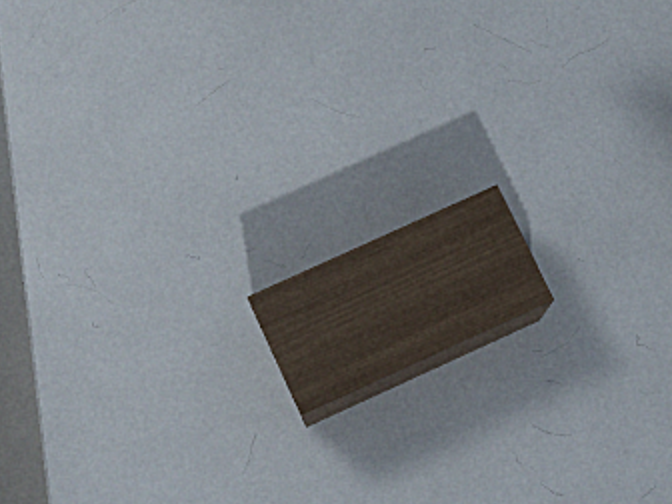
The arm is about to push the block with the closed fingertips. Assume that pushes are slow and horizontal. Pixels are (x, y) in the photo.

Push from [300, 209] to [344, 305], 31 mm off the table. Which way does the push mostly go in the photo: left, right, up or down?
down

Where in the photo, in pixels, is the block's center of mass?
[399, 309]

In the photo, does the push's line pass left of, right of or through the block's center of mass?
Left of it

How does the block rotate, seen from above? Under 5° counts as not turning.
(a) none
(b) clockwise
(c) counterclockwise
c
